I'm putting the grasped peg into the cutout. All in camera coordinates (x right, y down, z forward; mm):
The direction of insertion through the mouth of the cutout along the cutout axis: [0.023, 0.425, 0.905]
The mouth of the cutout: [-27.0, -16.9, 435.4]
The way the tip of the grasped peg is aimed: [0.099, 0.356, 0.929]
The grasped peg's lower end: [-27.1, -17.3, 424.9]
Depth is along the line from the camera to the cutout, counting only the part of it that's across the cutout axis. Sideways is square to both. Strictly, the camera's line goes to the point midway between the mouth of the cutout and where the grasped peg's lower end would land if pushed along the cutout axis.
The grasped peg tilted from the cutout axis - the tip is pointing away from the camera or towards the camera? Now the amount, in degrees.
Away, 3 degrees
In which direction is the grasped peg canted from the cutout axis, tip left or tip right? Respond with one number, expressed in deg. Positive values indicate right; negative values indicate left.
5
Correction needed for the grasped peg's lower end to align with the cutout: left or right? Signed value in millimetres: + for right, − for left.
0.7
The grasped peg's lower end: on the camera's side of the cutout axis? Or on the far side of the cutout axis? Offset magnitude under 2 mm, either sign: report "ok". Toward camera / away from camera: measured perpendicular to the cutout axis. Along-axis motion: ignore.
Camera's side
